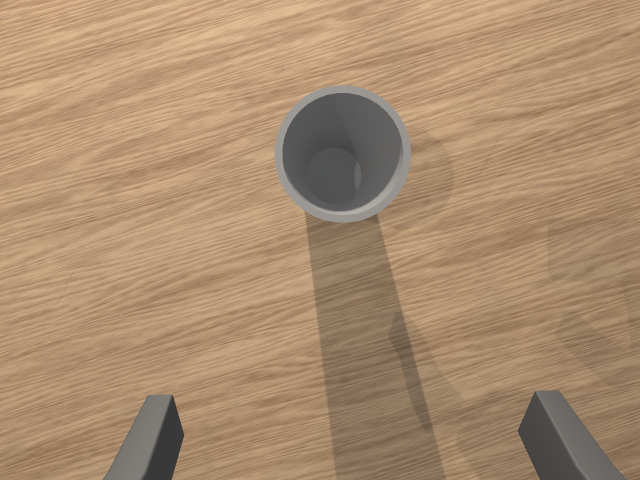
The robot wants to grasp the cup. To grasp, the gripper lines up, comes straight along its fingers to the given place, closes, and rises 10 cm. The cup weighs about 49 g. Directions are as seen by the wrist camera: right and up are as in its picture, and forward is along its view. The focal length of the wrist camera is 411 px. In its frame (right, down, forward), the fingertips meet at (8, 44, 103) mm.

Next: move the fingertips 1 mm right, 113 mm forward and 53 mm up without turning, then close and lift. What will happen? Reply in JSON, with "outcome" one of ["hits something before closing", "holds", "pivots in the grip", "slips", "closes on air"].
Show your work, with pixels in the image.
Open fingertips: (254, 223) and (420, 222)
Their height above the table: 62 mm
Way in: clear.
The fingers overlap it by 11 mm from their tips.
They meet a corner or a slope.
That's too steep for friction to hold.
Answer: {"outcome": "slips"}

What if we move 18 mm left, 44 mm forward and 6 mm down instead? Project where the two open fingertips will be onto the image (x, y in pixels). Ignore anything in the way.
(171, 380) and (415, 377)

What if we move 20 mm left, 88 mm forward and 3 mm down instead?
(201, 342) and (388, 340)
